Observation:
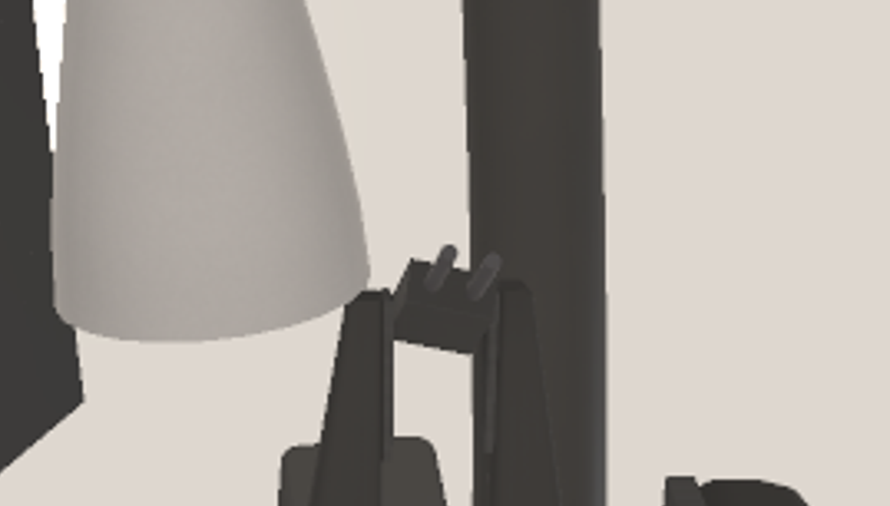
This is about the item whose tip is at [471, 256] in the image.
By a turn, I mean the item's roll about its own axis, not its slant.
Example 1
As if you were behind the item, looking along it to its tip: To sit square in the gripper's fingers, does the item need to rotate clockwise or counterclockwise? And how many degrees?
Clockwise, 15 deg
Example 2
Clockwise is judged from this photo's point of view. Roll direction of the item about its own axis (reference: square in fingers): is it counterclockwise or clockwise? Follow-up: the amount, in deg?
Clockwise, 15 deg
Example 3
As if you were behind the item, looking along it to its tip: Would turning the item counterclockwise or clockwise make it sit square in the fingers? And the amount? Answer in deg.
Clockwise, 15 deg
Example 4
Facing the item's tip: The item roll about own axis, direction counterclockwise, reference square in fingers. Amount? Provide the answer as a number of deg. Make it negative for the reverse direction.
-15
